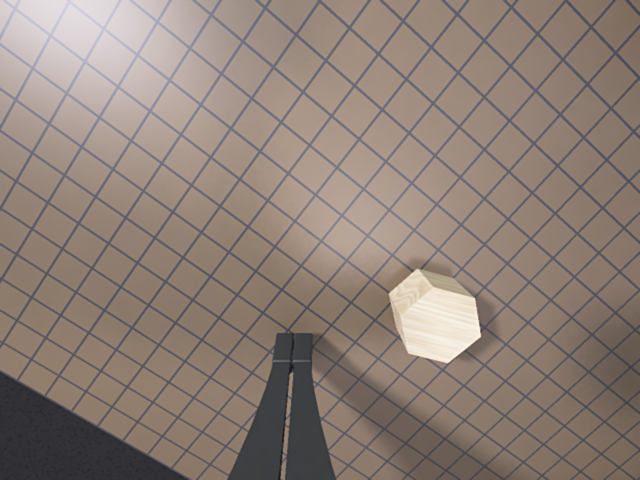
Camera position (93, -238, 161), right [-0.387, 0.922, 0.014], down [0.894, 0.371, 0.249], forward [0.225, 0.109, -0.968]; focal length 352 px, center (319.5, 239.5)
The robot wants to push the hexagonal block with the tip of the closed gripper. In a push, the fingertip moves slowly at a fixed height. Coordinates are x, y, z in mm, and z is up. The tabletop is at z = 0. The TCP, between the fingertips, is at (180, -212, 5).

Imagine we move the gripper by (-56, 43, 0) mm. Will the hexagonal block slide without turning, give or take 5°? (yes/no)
no

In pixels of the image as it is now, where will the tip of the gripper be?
(422, 271)

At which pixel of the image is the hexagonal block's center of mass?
(431, 313)

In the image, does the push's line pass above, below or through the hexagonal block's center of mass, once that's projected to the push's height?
Above it

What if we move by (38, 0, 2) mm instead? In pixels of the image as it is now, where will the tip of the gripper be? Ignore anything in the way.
(266, 402)
